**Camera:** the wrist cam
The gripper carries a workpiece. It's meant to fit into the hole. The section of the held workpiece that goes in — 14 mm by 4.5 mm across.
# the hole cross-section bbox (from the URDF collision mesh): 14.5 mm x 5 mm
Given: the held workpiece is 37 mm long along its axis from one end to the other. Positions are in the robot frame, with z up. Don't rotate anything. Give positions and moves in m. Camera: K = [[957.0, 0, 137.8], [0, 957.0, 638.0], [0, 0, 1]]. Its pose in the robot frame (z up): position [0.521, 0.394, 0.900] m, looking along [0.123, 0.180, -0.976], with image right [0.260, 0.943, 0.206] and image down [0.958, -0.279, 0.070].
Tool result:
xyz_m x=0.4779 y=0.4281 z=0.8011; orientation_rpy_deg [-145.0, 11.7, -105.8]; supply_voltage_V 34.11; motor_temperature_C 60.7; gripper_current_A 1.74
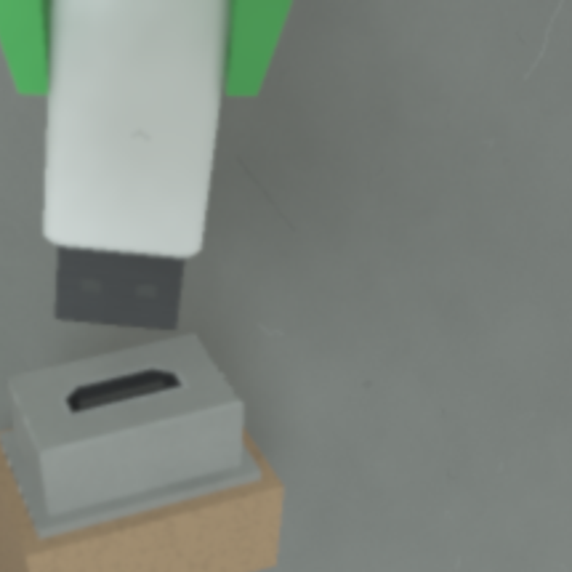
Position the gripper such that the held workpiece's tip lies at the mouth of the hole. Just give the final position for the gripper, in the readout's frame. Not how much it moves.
x=0.4847 y=0.4285 z=0.7932
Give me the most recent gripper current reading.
1.74 A
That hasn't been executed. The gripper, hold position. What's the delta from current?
x=0.0000 y=0.0000 z=0.0000
